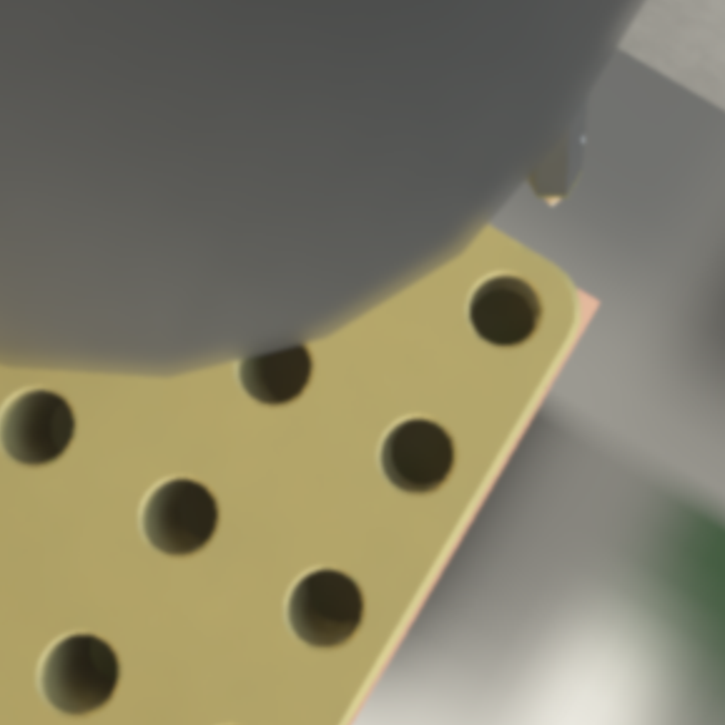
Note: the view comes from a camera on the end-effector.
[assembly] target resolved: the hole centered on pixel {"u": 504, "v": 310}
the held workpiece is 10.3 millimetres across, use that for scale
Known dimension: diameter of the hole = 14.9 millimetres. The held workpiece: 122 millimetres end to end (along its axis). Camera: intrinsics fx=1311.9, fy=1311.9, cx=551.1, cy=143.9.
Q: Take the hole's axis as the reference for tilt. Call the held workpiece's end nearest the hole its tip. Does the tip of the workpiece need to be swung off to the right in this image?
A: No.
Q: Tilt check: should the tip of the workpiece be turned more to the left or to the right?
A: left
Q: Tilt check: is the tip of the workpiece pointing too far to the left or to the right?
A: right
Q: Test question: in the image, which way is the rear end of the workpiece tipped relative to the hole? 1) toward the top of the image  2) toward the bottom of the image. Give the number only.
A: 1
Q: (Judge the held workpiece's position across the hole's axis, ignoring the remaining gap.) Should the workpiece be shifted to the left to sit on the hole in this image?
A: Yes
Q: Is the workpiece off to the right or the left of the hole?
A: It's off to the right.
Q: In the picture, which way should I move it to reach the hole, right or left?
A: left
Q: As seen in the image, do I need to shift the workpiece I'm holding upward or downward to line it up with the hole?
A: downward
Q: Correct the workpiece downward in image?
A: Yes
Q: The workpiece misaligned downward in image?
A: No
